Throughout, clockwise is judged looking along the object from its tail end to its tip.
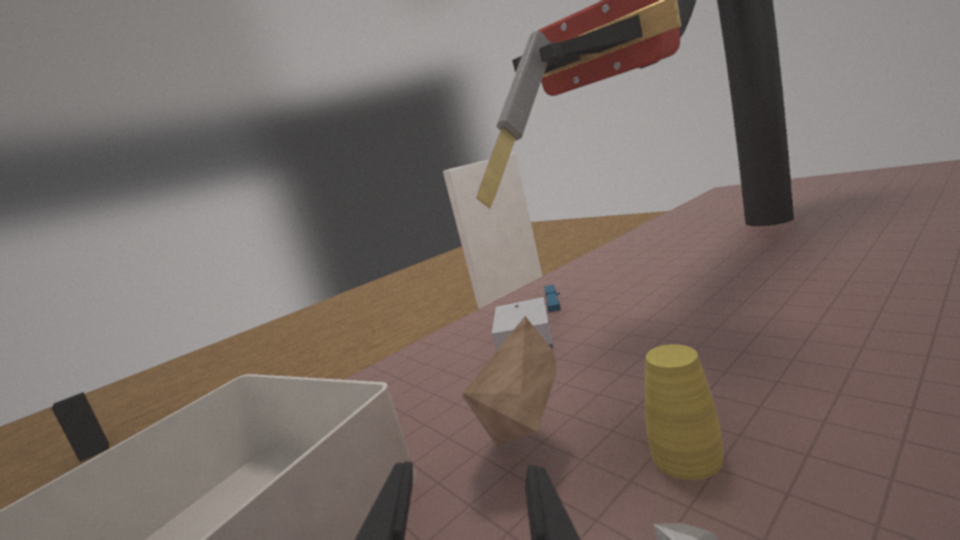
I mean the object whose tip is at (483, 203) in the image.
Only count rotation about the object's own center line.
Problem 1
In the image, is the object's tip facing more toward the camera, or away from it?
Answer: toward

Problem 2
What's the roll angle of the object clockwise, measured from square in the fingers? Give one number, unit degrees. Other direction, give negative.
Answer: 12
